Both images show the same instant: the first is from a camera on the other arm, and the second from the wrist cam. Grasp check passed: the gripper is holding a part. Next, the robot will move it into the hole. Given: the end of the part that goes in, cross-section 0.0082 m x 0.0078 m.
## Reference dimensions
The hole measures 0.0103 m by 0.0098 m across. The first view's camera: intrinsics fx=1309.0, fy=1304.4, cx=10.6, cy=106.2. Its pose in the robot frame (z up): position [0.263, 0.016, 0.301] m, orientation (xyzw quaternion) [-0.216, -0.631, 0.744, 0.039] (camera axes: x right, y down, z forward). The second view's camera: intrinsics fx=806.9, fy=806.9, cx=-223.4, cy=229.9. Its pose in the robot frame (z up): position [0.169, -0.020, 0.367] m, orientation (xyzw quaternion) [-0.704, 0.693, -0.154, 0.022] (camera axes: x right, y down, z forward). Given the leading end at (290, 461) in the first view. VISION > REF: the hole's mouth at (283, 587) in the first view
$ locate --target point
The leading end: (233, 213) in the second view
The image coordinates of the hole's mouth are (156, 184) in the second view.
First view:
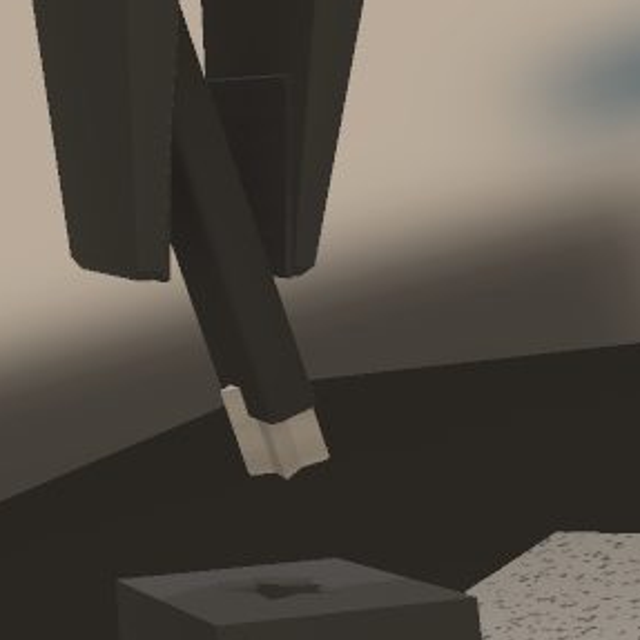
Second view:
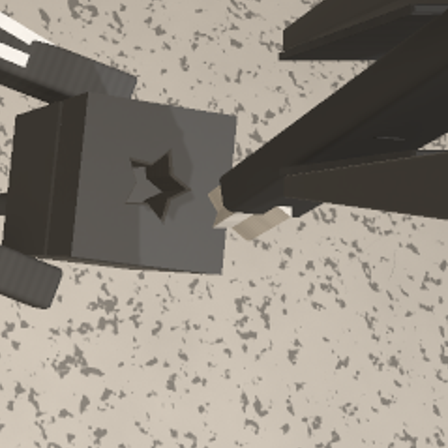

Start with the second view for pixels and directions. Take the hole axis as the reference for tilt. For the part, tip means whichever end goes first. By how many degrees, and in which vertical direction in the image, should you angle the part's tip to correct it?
21° up
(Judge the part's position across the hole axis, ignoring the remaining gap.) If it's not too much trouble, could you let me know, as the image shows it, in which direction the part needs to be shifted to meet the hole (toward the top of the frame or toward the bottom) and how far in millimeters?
Toward the top of the frame, 4.9 mm
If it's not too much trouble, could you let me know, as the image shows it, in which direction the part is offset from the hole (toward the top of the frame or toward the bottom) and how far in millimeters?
Toward the bottom of the frame, 4.9 mm
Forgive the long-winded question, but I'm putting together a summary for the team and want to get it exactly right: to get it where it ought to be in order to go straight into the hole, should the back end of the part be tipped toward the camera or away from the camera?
Away
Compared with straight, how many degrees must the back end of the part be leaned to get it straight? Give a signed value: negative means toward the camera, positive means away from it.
+5°
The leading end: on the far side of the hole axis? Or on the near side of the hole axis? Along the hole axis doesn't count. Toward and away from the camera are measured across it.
Far side
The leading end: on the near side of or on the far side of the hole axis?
Far side
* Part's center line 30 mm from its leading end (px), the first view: (193, 179)
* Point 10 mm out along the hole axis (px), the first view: (274, 477)
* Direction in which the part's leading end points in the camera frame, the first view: [0.33, 0.94, 0.05]
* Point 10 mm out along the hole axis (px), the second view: (202, 179)
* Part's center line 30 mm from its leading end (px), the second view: (403, 103)
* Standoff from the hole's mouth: 1.09 cm
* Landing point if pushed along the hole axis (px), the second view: (180, 215)
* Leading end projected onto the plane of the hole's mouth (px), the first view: (300, 576)
